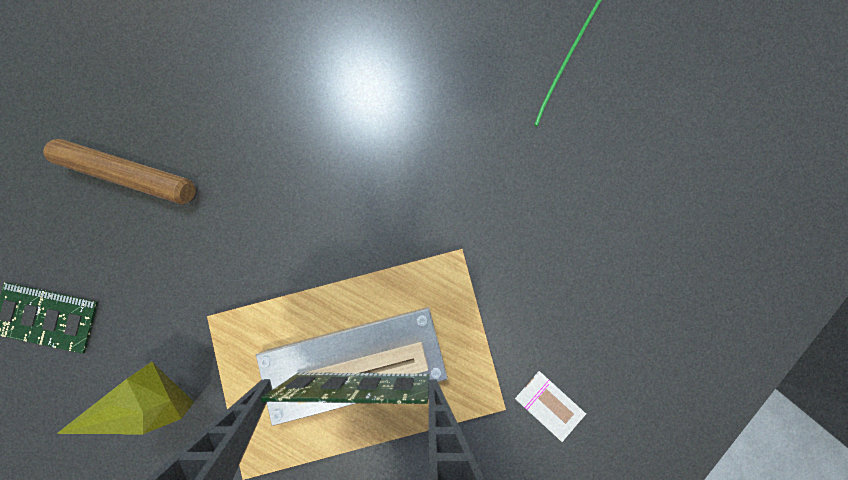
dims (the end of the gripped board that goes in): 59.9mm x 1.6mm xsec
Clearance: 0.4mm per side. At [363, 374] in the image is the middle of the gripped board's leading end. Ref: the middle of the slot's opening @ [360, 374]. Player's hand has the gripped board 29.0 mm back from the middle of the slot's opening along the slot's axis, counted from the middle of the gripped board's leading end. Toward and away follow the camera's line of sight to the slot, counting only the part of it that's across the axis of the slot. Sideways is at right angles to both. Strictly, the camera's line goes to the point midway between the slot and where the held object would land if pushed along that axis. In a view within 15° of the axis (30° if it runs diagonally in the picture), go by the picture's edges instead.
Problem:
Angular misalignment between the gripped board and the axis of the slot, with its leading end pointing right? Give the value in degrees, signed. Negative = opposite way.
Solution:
3

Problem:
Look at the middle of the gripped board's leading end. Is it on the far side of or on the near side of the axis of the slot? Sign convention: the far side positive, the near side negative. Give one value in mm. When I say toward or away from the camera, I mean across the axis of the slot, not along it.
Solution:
-12

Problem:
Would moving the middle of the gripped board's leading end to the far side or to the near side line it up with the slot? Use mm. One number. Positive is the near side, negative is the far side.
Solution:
-12

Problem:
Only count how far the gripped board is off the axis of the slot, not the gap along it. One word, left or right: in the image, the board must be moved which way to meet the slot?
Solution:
left

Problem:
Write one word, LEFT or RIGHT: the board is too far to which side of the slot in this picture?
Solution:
RIGHT

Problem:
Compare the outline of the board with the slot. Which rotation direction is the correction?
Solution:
Counterclockwise

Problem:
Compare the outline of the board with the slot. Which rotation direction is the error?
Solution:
Clockwise
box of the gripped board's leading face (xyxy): [300, 372, 427, 377]
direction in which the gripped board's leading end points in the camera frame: [0.04, 0.12, 0.99]
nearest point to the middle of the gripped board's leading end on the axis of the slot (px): [346, 397]
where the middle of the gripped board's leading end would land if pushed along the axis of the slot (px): [373, 356]
